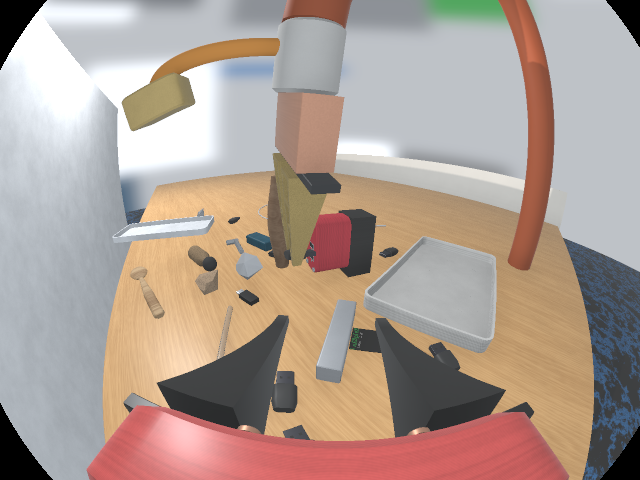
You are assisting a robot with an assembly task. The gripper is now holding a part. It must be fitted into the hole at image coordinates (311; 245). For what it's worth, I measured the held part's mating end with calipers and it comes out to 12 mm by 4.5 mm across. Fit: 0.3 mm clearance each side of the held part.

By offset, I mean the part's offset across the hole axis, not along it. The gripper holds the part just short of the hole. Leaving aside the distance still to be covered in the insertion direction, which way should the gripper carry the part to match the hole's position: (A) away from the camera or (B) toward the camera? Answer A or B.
A
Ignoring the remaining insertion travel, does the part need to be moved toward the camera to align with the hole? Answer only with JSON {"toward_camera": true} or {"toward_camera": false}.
{"toward_camera": false}
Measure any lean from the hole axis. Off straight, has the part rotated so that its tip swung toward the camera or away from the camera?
Away from the camera
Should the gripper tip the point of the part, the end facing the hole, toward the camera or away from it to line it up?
Toward the camera
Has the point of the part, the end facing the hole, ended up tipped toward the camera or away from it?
Away from it
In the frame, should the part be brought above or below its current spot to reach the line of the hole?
Above
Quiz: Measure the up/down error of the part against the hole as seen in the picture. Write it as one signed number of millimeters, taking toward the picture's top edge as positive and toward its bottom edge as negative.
-7.5 mm
